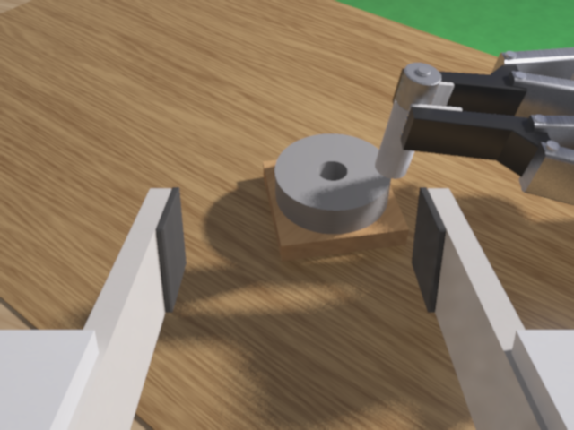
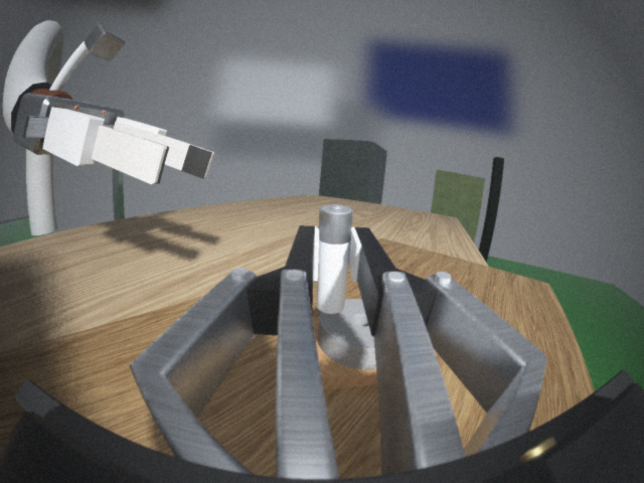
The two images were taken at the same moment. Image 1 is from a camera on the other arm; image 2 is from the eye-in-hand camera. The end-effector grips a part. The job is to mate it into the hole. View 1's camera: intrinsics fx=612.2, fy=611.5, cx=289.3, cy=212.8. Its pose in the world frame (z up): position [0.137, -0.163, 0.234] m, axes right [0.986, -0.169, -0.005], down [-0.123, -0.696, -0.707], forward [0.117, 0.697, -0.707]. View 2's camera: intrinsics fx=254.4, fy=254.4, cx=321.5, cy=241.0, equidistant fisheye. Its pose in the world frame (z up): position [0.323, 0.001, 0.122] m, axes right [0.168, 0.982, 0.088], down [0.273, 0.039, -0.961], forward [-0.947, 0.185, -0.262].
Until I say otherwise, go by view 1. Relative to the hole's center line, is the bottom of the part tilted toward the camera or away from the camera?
Away

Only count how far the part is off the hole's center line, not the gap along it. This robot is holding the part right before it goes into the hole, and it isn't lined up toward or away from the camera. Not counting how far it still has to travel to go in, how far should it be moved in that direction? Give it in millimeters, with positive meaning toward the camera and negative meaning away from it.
-20.1 mm

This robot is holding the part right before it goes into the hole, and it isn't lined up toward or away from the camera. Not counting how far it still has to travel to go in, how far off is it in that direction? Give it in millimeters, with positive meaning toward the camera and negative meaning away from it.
+20.1 mm

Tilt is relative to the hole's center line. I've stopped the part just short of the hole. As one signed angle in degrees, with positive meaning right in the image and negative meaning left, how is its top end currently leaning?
8°

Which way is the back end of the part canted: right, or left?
It's canted right.
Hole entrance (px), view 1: x=332, y=170
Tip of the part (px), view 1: x=390, y=168
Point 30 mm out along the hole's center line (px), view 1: x=335, y=121
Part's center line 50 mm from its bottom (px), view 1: x=423, y=72
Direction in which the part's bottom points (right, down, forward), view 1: [-0.13, 0.66, 0.74]
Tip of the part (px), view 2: x=330, y=305
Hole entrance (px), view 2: x=363, y=319
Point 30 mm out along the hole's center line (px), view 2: x=370, y=276
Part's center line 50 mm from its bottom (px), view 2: x=336, y=208
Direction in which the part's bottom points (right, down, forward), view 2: [-0.04, 0.92, 0.39]
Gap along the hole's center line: 22.2 mm
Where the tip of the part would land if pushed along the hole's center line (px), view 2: x=326, y=340
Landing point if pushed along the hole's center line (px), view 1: x=385, y=204

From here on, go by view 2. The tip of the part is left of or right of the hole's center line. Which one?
Left

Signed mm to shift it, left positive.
-19.4 mm
